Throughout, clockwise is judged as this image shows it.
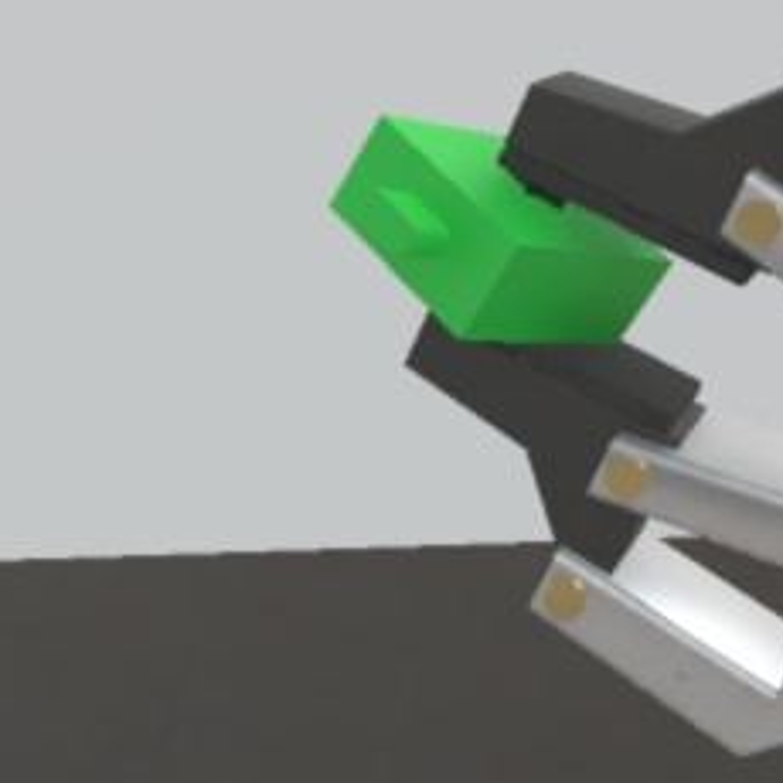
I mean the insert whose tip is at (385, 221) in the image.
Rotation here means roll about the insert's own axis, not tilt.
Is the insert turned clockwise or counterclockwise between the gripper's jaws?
Clockwise

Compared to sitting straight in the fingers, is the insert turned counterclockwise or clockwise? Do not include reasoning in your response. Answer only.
Clockwise

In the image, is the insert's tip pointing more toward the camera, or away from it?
Toward
